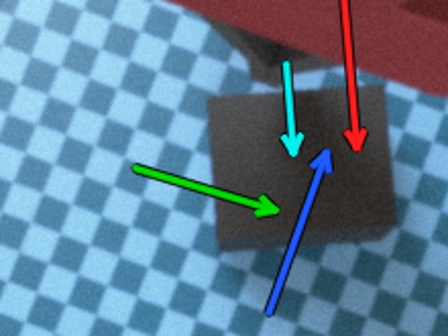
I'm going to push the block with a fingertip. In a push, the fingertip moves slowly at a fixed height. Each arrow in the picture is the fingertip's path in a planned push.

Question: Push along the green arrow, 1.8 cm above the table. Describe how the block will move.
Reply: It slides, and turns counterclockwise by about 15° (seen from above).
